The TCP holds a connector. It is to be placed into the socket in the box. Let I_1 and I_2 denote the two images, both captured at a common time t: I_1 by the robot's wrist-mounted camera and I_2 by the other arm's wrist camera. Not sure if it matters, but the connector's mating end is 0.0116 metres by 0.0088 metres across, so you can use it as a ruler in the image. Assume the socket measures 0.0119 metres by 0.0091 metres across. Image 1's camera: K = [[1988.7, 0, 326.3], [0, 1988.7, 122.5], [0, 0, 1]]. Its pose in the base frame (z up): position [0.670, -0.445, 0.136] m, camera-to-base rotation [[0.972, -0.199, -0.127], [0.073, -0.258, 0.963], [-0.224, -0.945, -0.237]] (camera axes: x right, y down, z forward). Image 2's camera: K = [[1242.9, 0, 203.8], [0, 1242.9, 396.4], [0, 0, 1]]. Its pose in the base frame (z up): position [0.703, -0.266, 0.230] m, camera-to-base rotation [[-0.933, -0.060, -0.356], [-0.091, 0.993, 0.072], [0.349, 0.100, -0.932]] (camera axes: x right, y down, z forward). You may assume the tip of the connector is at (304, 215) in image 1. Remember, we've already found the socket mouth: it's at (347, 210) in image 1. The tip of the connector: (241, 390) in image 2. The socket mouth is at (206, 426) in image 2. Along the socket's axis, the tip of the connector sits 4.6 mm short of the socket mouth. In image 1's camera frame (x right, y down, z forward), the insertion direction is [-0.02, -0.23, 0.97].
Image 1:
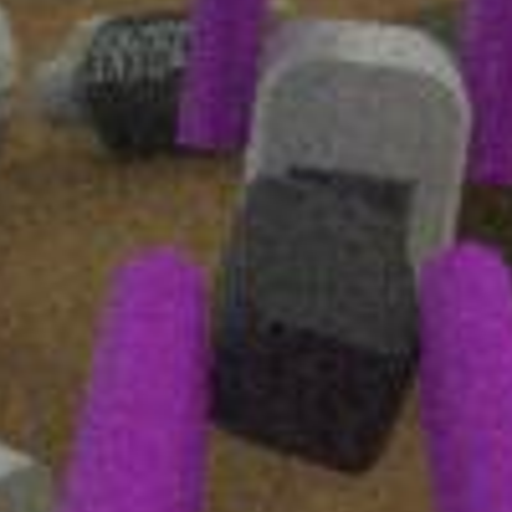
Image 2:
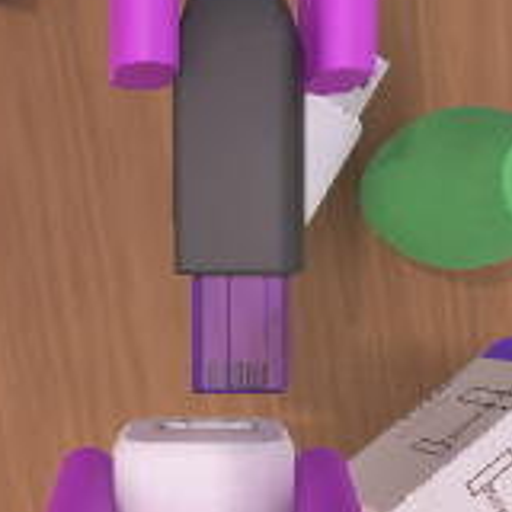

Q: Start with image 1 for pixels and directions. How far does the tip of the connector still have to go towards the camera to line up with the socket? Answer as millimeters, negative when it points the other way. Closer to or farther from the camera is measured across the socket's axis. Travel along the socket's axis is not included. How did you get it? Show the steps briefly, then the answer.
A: Image 1: tip at (304, 215), socket at (347, 210)
Image 2: tip at (241, 390), socket at (206, 426)
Let g be the gap along the axis, d the offset away from image 1's camera, and s the offset to the right in image 1
s ≈ -4.4 mm
In image 1 it looks 0.0 mm out along the axis: 0.28 g + 0.96 d + 0.04 s = 0.0
In image 2 it looks 4.6 mm out along the axis: 0.99 g + 0.13 d - 0.03 s = 4.6
Solving: g = 4.7 mm, d = -1.2 mm
So: -1.2

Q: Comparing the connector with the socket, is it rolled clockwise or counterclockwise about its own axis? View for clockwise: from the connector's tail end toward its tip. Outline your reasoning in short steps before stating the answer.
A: Across its tip, its midline runs from (249, 197) to (358, 234)
Matched to the socket, that would run from (246, 209) to (361, 222)
So it's rolled about 12° clockwise
So: clockwise

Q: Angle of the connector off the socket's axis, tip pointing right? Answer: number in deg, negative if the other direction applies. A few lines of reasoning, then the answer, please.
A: Tip at (304, 215)
30 mm back along its center line: (311, 314)
If it were straight, that would be at (308, 314)
The difference has a component of 3.2 px right
At about 11.71 px/mm, that's 3.2 / 11.71 = 0.3 mm
Its tail end leans asin(0.3 / 30) = 1° that way, so its tip points left
So: -1
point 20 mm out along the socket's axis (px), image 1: (354, 270)
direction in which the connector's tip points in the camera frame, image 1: [-0.03, -0.24, 0.97]
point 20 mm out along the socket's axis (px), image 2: (206, 272)
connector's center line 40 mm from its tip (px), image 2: (239, 76)
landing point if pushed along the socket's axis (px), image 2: (241, 426)
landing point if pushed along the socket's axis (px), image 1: (303, 203)

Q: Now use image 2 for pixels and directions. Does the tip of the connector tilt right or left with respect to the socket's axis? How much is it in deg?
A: right, 1°

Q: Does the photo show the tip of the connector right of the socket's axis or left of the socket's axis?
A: right

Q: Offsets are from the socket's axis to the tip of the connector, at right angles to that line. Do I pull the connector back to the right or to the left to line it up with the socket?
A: left
